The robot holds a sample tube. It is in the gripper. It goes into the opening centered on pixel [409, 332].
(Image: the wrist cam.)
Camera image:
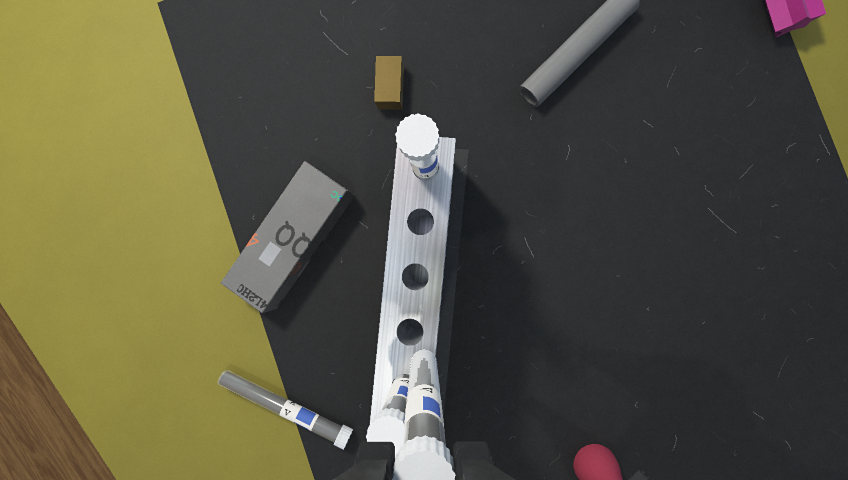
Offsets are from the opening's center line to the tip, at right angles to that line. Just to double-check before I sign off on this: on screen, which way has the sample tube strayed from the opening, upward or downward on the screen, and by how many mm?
Downward, 12.8 mm
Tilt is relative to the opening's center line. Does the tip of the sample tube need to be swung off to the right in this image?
Yes.
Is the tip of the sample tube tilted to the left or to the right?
The tip is tilted to the left.
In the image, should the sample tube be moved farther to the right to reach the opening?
No
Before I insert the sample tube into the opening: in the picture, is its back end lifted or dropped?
Dropped
